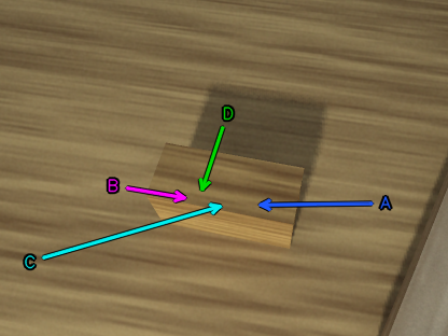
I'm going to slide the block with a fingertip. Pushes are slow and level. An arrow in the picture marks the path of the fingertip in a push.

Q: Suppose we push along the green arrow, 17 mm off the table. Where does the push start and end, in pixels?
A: From [222, 127] to [202, 189]

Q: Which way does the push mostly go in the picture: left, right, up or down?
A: down

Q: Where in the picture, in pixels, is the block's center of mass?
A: [229, 197]

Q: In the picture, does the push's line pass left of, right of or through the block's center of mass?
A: Left of it

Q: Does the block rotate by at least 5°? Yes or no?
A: Yes
